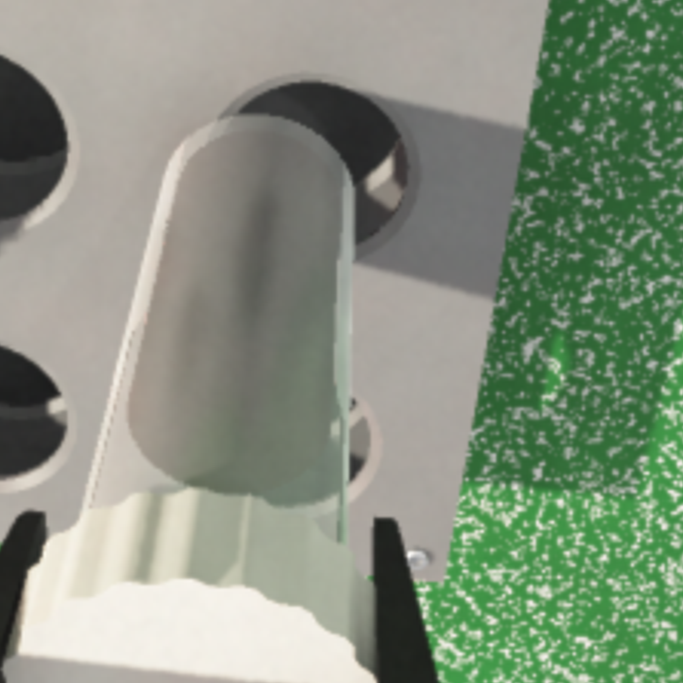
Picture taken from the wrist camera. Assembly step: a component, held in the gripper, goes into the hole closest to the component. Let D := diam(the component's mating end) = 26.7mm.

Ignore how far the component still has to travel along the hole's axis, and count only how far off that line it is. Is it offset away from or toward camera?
Toward
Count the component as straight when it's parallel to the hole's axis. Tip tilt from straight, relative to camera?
4° toward the camera.
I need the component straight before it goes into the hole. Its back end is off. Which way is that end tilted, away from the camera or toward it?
Away from the camera.
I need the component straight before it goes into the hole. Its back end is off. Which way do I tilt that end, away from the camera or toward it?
Toward the camera.
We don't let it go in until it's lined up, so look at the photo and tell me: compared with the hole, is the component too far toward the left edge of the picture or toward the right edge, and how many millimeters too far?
Toward the left edge, 7.1 mm
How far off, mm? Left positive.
7.1 mm
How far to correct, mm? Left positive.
-7.1 mm
